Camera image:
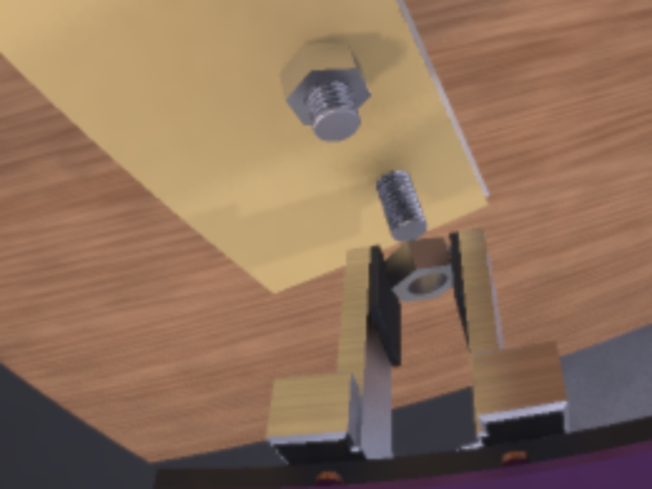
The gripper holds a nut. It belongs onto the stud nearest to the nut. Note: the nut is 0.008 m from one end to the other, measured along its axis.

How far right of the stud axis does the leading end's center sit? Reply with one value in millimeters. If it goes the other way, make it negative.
0.0
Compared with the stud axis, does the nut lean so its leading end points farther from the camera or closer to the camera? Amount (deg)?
0°
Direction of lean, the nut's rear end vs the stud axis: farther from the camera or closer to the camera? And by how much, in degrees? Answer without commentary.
0°
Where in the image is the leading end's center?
(418, 255)
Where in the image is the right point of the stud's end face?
(427, 225)
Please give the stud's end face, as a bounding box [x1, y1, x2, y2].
[391, 221, 427, 242]
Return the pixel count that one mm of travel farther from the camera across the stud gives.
2.0
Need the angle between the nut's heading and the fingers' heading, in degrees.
21°
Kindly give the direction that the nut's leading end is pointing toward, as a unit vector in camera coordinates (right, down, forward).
[-0.26, -0.72, 0.64]
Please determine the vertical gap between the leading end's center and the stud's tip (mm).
7.2 mm
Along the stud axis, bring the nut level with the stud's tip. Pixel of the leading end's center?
(410, 231)
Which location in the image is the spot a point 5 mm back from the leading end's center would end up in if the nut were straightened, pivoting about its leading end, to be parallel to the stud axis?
(423, 272)
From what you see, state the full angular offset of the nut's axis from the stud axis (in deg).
0°
